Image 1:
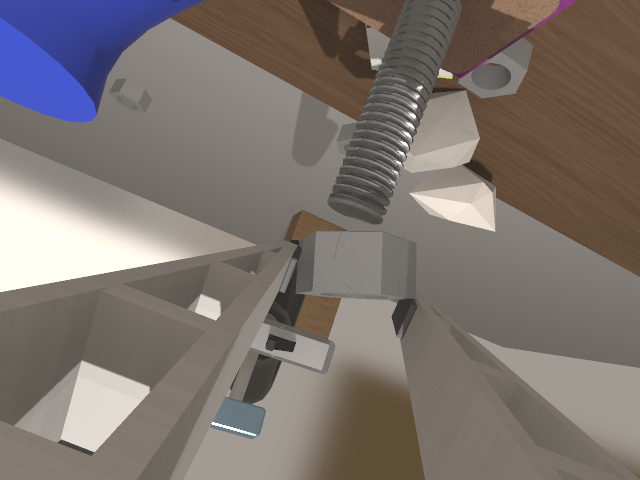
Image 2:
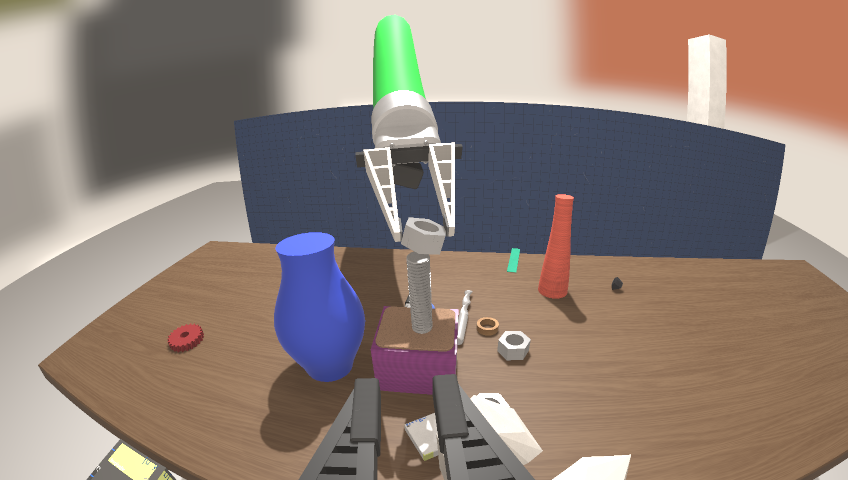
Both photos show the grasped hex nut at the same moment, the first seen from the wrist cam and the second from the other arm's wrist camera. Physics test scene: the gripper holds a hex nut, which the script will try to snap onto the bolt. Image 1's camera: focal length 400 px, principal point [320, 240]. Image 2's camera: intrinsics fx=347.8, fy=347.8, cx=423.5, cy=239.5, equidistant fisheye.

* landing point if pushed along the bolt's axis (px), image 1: [365, 216]
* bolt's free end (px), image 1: [354, 213]
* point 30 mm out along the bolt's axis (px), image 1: [320, 300]
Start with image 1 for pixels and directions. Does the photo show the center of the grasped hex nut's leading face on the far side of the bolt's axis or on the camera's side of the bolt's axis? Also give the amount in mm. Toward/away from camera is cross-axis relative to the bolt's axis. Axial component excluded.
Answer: camera's side, 2.7 mm
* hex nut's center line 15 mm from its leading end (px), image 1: [354, 289]
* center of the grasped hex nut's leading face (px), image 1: [356, 241]
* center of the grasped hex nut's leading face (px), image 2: [421, 245]
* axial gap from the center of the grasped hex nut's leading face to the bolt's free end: 8.8 mm
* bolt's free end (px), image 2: [418, 256]
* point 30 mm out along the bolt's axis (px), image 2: [416, 224]
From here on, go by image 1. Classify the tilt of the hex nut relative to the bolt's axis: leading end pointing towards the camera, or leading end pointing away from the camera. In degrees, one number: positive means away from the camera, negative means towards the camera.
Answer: +2.9
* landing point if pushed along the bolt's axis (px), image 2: [421, 254]
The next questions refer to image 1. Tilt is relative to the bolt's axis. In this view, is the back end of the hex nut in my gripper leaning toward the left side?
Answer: No
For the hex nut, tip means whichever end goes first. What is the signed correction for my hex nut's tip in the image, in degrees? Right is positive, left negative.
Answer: 17.9°
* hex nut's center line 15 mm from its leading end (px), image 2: [425, 228]
